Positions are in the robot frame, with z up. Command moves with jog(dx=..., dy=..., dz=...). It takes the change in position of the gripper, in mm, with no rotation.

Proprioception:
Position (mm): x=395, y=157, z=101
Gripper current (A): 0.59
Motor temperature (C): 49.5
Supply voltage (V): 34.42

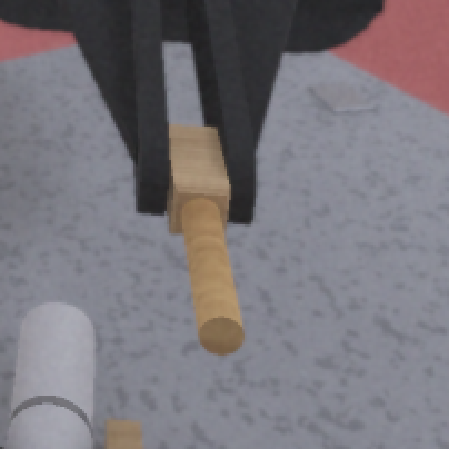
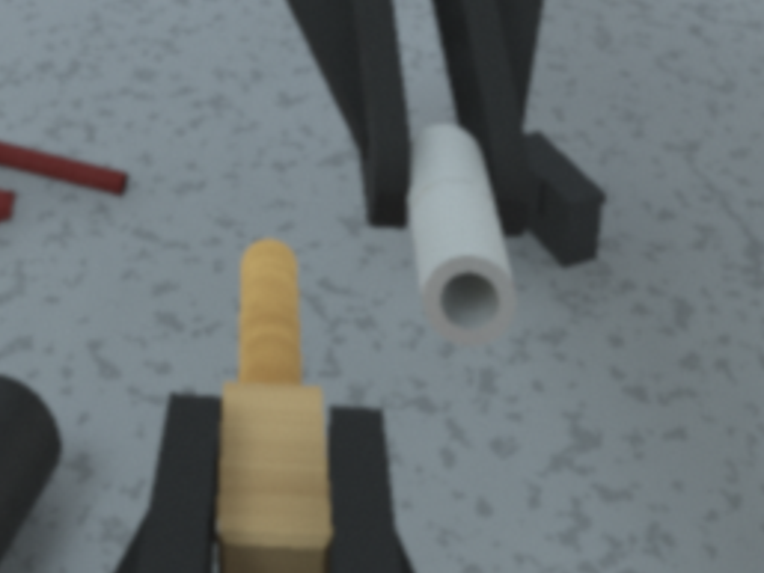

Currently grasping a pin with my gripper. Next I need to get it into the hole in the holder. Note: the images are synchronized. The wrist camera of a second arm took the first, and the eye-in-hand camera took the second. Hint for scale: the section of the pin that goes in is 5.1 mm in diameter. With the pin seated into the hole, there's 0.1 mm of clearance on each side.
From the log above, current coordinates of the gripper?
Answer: x=395, y=157, z=101
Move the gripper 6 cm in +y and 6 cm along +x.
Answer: jog(dx=60, dy=60, dz=0)
